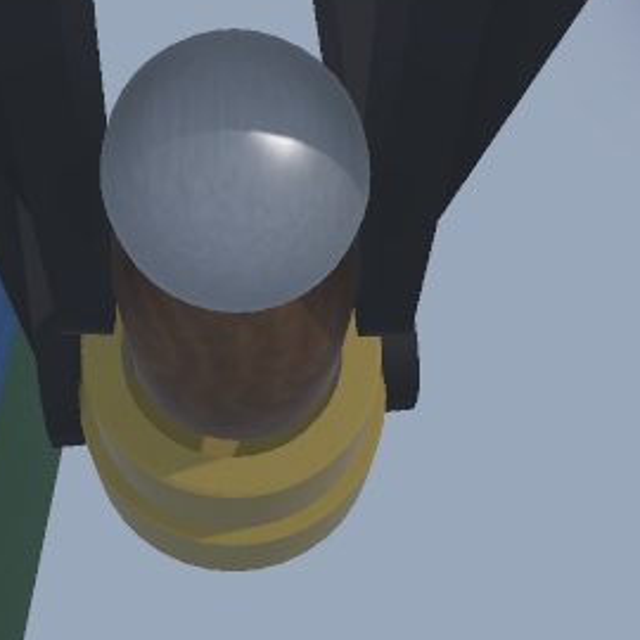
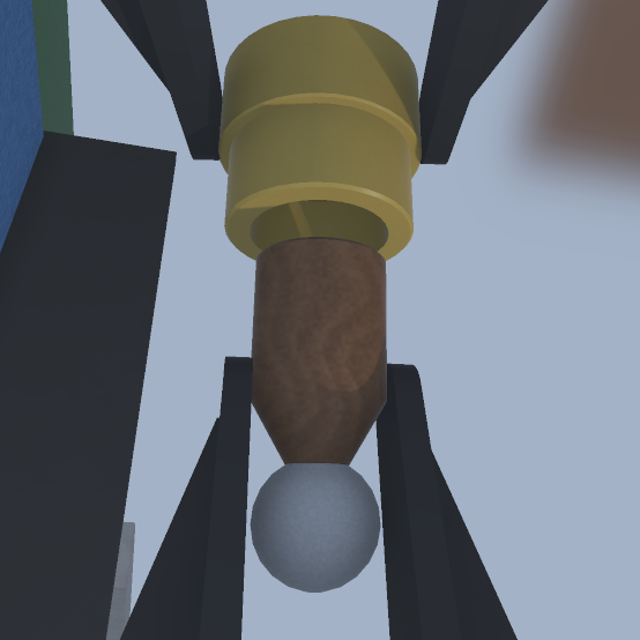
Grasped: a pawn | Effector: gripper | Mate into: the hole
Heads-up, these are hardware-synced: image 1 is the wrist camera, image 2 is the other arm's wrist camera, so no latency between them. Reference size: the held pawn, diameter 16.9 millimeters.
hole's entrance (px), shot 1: [232, 349]
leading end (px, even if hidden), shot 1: [236, 337]
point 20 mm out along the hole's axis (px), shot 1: [230, 246]
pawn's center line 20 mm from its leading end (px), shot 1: [235, 251]
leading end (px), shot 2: [321, 260]
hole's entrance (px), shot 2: [319, 235]
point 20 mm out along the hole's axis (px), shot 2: [317, 382]
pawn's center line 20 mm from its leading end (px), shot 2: [318, 414]
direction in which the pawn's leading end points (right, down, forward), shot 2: [0.01, -0.96, 0.28]
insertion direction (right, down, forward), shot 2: [0.00, -0.93, 0.36]
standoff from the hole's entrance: 3.5 mm
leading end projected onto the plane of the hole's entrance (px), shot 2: [321, 236]
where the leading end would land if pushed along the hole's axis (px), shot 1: [236, 352]

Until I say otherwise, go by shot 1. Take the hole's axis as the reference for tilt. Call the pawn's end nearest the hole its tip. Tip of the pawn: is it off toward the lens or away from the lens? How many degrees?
Away from the lens, 5°

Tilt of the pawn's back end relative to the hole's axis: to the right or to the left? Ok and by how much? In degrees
0 degrees

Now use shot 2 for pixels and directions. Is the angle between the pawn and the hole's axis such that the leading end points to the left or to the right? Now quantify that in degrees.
0 degrees

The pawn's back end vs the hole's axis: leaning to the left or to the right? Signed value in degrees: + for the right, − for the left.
0
